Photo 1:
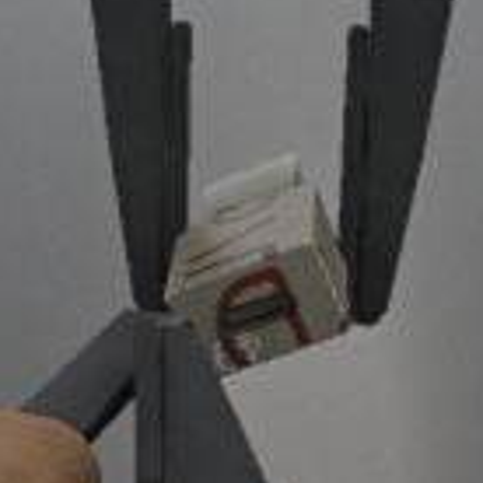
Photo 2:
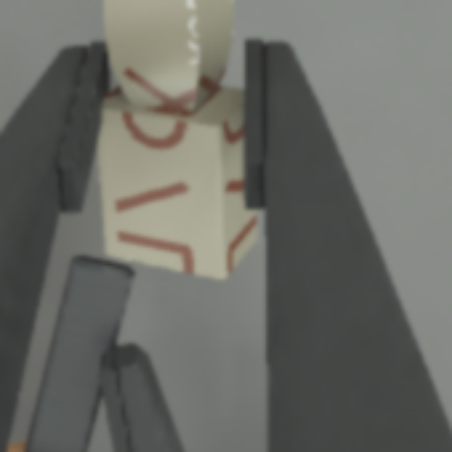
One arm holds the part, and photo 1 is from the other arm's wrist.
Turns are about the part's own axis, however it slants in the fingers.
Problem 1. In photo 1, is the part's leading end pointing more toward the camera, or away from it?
toward

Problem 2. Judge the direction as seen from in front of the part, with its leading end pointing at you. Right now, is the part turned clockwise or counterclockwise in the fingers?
counterclockwise

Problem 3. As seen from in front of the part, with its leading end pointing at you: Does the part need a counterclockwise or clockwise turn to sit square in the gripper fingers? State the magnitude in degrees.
clockwise, 23.1 deg
